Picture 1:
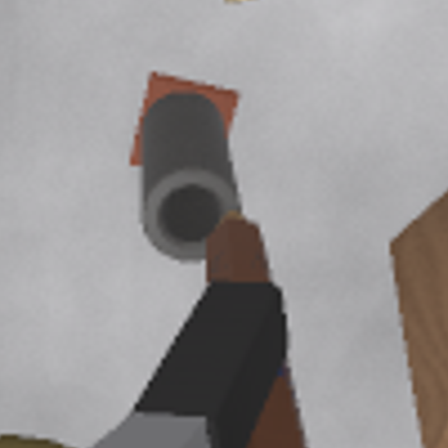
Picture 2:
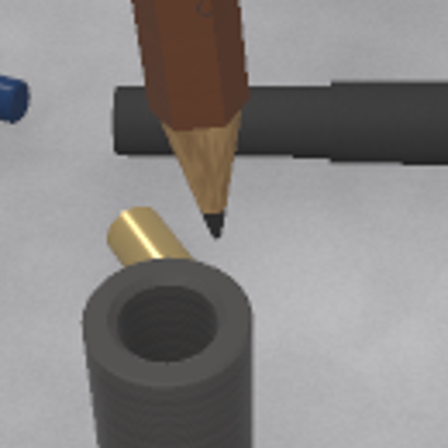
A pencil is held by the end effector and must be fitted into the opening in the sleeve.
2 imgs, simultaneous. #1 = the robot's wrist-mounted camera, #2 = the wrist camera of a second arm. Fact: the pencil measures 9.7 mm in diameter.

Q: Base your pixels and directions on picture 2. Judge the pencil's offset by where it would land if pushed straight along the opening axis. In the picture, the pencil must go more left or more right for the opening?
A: More left

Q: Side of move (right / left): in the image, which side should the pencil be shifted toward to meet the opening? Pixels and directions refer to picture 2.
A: Left
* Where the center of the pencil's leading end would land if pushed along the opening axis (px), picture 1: (229, 195)

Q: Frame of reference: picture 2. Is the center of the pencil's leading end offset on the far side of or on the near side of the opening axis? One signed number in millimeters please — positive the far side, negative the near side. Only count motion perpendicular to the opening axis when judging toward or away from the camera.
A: 5.3

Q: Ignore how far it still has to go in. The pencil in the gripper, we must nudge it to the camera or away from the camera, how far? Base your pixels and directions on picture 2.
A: To the camera, 5.3 mm.
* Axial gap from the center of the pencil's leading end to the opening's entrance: 6.2 mm

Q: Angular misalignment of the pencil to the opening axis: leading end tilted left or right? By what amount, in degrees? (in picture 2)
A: 4.3° right
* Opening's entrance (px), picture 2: (166, 317)
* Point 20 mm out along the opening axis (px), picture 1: (198, 272)
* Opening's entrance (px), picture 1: (192, 217)
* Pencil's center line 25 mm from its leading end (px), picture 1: (238, 265)

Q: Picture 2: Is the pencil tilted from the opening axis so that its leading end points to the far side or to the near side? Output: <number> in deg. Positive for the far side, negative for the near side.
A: -5.8

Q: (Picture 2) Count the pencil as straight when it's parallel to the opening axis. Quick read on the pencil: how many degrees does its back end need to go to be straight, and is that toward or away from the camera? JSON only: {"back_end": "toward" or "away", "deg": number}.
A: {"back_end": "toward", "deg": 5.8}
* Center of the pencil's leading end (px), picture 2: (216, 236)
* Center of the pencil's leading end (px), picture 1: (232, 210)
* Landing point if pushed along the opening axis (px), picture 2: (218, 277)
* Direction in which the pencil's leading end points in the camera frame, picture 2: [0.15, 0.76, 0.64]
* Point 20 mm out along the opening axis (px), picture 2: (157, 176)
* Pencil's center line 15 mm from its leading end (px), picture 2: (201, 117)

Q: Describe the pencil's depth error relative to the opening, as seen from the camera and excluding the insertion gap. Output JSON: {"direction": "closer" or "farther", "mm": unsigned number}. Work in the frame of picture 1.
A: {"direction": "closer", "mm": 3.0}
